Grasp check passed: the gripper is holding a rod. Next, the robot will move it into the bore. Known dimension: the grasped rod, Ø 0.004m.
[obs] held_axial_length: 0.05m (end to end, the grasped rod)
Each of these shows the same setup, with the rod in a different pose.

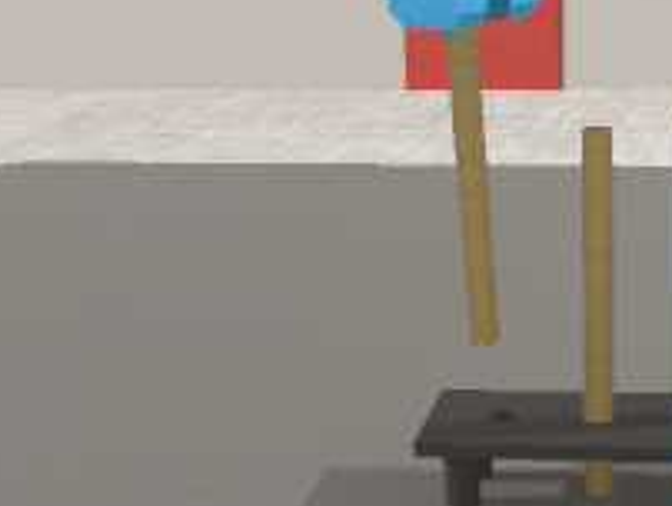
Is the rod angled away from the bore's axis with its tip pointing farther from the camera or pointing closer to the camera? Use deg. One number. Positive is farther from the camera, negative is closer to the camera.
-1
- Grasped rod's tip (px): (484, 341)
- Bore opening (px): (502, 415)
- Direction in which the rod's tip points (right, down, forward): [0.08, 0.90, 0.43]

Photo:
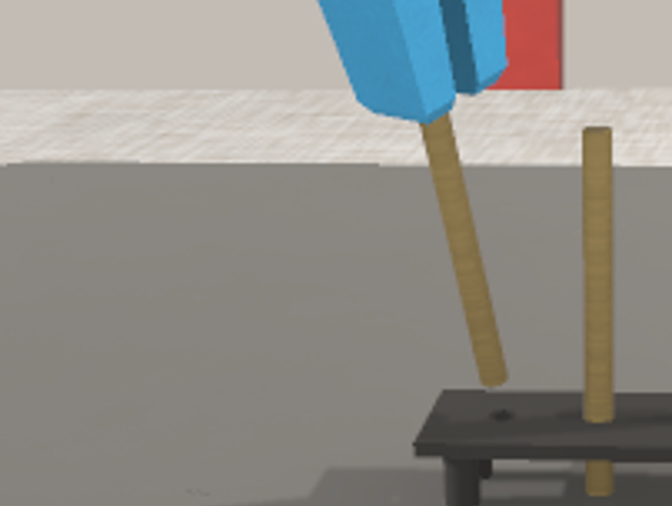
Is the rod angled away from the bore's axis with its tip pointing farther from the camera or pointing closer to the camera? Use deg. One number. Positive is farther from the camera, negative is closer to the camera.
12
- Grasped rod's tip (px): (494, 380)
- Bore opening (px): (502, 415)
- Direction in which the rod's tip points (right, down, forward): [0.20, 0.76, 0.62]

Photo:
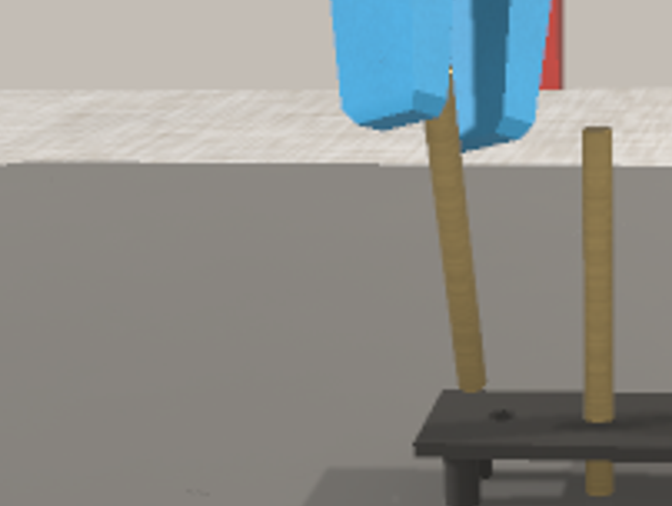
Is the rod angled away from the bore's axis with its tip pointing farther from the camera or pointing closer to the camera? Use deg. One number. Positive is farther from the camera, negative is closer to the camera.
26
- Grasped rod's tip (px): (472, 383)
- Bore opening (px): (502, 415)
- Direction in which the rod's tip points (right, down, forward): [0.08, 0.60, 0.80]

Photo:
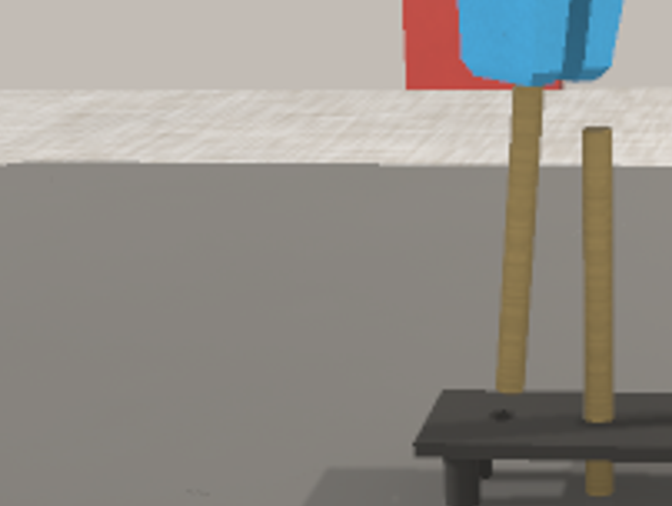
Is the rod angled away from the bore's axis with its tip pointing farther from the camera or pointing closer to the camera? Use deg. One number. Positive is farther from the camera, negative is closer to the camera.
-1
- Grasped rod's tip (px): (509, 390)
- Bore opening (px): (502, 415)
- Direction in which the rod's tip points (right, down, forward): [-0.05, 0.90, 0.43]

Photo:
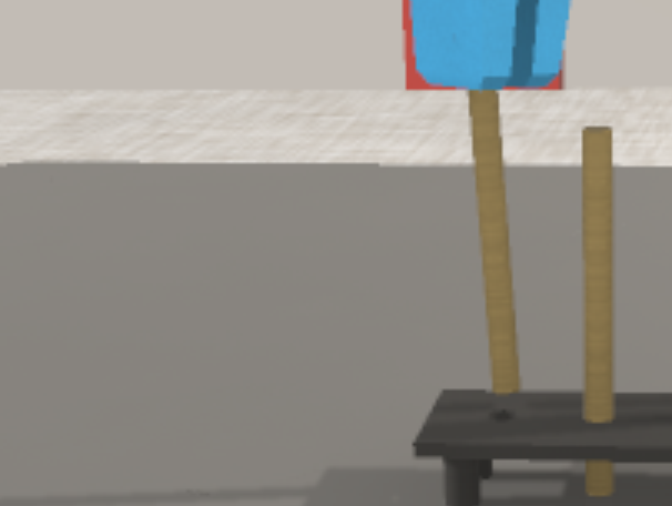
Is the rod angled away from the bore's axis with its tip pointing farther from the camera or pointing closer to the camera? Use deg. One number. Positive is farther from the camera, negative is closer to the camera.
-7
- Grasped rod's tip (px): (506, 391)
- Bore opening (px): (502, 415)
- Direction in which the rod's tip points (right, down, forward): [0.08, 0.94, 0.33]

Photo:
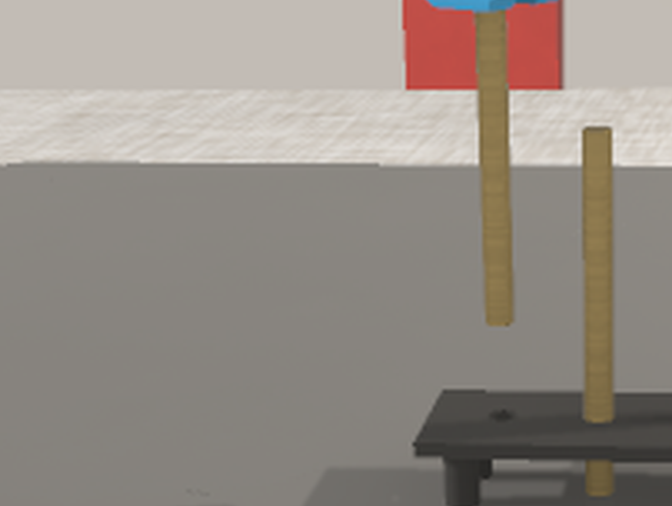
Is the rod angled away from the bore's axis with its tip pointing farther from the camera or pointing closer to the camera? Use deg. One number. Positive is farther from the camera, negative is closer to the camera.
0
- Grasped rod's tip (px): (499, 323)
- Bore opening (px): (502, 415)
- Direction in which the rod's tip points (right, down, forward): [0.03, 0.89, 0.45]

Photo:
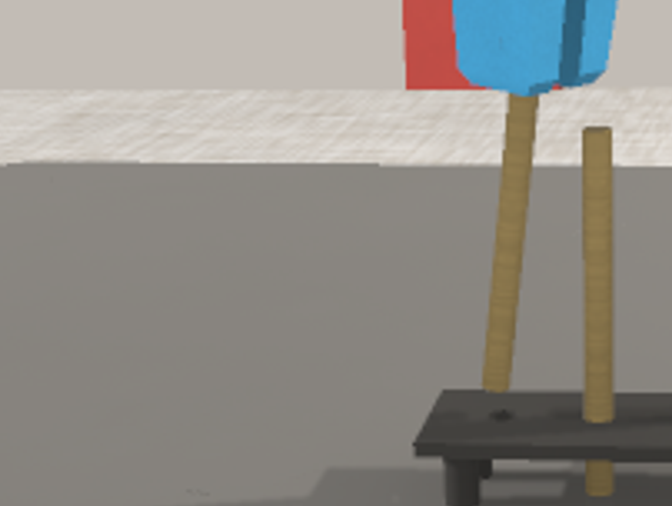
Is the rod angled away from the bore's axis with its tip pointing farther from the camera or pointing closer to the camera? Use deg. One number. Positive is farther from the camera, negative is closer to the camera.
1
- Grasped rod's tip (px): (495, 387)
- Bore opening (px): (502, 415)
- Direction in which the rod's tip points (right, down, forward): [-0.09, 0.88, 0.47]

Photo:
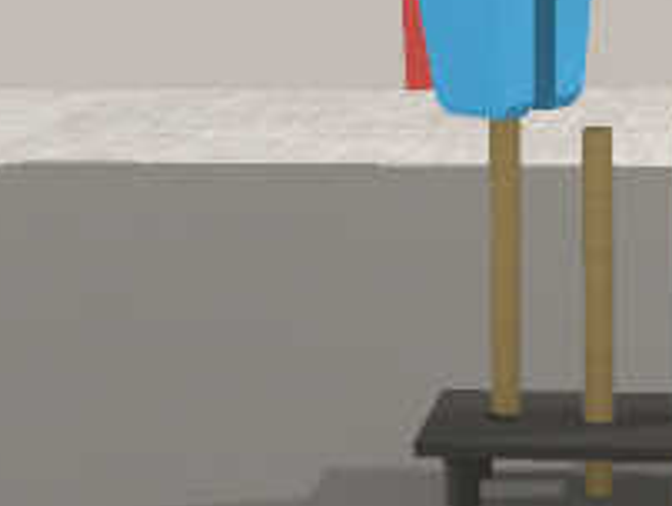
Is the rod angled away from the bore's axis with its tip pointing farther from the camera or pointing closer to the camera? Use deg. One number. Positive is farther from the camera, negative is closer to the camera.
2
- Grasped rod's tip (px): (506, 411)
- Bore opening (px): (502, 415)
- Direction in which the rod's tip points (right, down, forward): [0.01, 0.88, 0.47]
